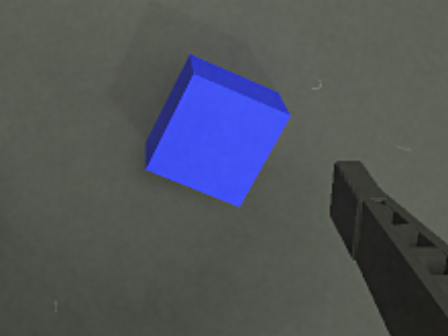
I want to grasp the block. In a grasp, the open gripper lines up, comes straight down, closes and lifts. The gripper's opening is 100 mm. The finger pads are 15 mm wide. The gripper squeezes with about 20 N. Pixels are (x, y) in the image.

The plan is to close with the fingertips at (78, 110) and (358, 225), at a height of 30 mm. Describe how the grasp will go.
The fingers miss it, and close on air.
